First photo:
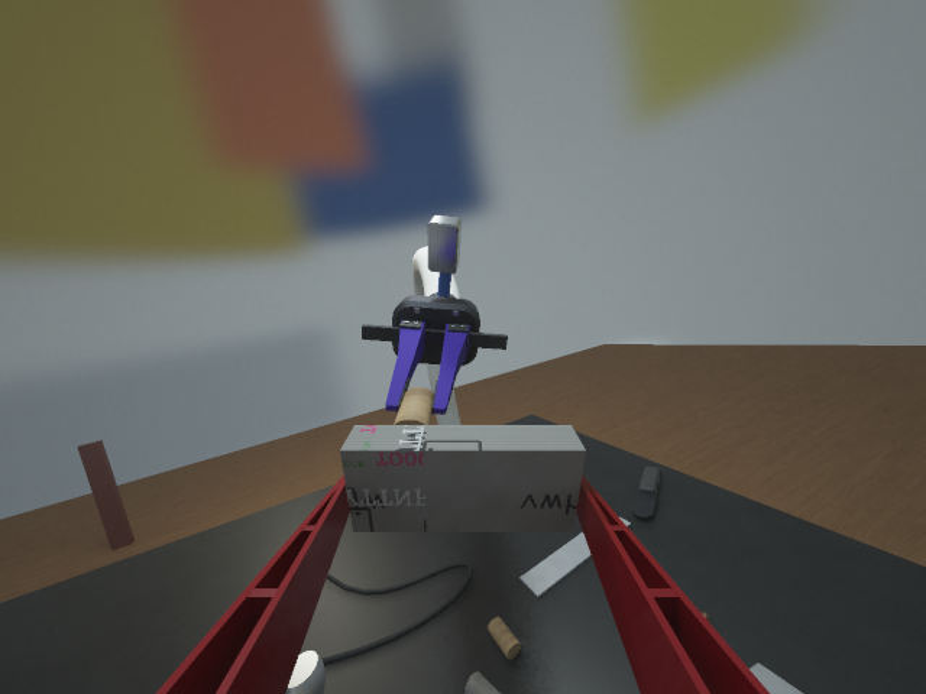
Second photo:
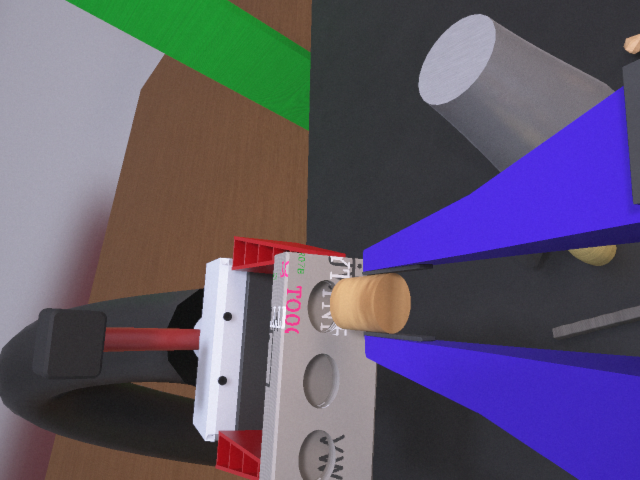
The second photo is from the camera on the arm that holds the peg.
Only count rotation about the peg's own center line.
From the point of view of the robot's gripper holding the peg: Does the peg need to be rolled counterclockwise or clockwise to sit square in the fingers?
counterclockwise
